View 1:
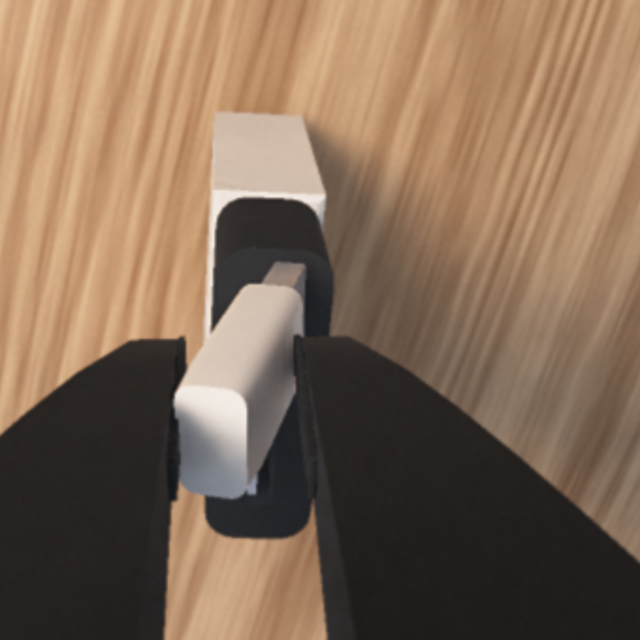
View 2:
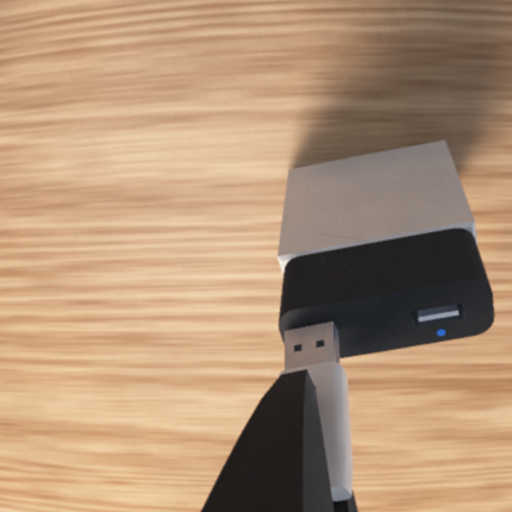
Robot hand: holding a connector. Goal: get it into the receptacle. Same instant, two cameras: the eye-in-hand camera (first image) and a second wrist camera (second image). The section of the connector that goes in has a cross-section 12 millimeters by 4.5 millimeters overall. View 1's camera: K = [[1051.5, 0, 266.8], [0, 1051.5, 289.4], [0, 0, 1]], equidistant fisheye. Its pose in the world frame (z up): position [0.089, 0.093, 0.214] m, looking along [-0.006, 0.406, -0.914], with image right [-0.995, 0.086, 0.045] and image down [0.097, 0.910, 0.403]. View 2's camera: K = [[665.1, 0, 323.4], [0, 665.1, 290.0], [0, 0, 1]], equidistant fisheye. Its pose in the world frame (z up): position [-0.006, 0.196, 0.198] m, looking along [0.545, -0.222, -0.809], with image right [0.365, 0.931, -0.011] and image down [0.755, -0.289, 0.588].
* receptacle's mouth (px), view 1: (259, 472)
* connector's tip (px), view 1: (290, 301)
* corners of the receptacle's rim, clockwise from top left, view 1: (246, 438), (276, 439), (271, 504), (242, 503)
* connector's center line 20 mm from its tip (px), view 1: (257, 360)
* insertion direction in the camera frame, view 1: [-0.04, -0.40, 0.91]
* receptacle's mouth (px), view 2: (438, 315)
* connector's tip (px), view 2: (311, 330)
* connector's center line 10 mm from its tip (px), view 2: (312, 366)
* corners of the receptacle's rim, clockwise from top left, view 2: (411, 311), (463, 302), (465, 318), (414, 327)
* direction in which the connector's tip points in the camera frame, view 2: [-0.03, -0.78, 0.62]
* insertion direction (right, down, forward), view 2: [0.01, -0.59, 0.81]
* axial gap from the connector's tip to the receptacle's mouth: 0.9 mm
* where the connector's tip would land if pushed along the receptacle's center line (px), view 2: (311, 328)
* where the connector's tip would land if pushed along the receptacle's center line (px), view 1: (289, 299)
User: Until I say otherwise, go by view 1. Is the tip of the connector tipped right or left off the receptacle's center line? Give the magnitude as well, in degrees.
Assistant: 15° right
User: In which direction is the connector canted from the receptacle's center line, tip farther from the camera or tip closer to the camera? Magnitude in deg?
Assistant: 3° farther
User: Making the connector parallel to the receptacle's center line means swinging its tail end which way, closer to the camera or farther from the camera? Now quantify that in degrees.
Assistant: 3° farther
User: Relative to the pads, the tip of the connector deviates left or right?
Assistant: right
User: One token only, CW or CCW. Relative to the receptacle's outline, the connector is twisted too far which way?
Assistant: CCW
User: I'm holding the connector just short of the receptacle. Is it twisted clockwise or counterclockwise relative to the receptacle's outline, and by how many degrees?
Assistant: Counterclockwise, 4 degrees.
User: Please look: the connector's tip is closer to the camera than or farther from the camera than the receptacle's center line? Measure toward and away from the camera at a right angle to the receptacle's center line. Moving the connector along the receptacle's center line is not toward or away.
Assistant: closer
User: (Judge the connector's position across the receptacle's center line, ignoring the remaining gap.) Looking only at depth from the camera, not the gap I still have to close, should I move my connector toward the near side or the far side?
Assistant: Toward the far side.
